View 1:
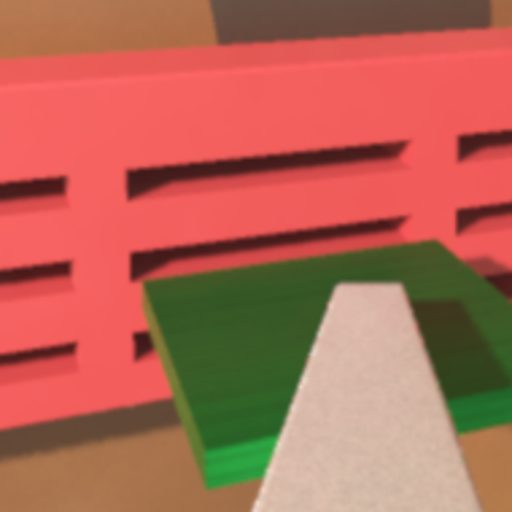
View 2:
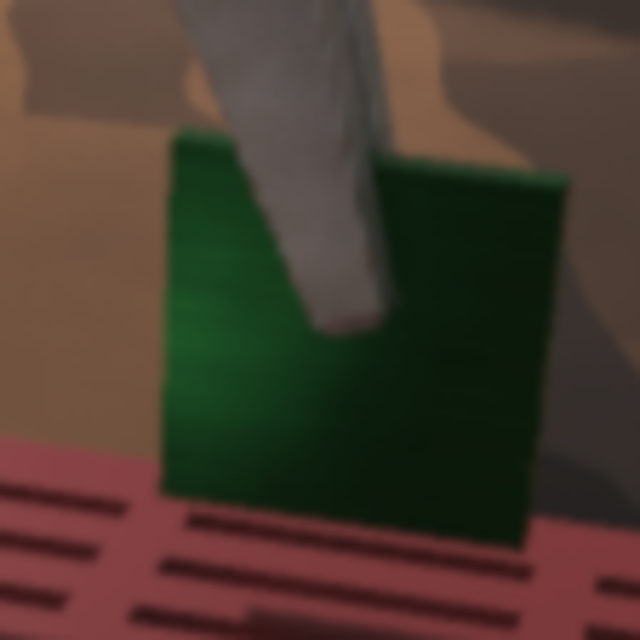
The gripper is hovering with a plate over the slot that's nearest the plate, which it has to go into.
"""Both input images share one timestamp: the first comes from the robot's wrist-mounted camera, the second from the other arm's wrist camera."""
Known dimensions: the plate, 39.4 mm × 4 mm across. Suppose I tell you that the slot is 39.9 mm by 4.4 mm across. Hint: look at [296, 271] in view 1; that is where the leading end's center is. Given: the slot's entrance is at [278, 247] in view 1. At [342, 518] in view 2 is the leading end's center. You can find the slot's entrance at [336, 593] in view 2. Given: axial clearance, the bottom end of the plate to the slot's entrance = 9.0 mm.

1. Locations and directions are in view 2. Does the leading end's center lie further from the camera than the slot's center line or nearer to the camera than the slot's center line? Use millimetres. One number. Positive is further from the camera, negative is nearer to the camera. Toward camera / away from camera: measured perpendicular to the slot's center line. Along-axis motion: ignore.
0.0

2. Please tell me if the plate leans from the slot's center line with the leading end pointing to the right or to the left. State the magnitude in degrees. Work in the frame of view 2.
0°

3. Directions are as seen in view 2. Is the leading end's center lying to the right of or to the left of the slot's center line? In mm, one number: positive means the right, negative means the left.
0.0
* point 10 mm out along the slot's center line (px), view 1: [298, 274]
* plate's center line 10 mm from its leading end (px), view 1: [319, 303]
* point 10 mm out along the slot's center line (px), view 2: [342, 509]
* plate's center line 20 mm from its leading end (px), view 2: [355, 341]
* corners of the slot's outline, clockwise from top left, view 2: [163, 555], [522, 612], [517, 632], [152, 573]
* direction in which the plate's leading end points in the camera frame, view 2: [-0.04, 0.87, 0.49]
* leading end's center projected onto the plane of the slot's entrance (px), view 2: [336, 593]
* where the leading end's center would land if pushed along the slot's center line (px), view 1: [278, 247]
